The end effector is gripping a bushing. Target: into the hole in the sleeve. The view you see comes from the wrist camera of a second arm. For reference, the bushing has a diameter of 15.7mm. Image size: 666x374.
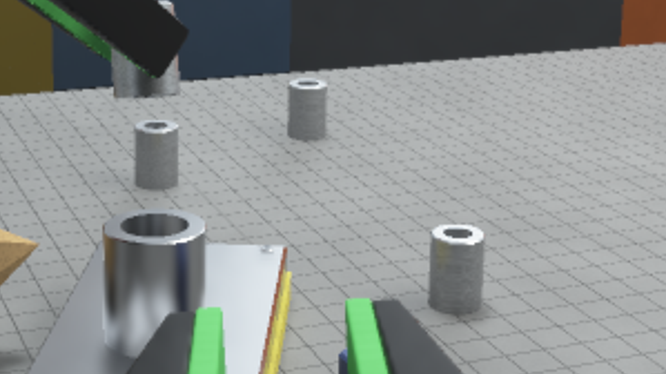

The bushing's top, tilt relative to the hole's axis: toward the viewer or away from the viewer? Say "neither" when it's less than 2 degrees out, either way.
Away
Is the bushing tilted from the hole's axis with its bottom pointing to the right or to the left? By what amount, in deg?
Right, 4 degrees
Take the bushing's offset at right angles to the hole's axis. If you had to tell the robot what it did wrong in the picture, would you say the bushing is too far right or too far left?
I'd say it's too far left.
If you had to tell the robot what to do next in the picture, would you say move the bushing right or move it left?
I'd say move it right.
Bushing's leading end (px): (147, 96)
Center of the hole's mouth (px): (154, 225)
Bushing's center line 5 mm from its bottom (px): (145, 75)
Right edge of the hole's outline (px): (188, 224)
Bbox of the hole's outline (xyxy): [120, 213, 188, 237]
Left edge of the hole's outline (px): (120, 225)
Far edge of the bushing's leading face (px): (148, 97)
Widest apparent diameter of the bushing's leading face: 66 px
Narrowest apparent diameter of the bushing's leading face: 3 px
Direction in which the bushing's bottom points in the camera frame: [0.08, 0.99, -0.06]
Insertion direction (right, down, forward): [-0.02, 0.97, 0.23]
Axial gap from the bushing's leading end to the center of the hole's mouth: 32.1 mm
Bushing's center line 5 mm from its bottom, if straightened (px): (147, 76)
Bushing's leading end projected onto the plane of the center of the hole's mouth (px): (148, 224)
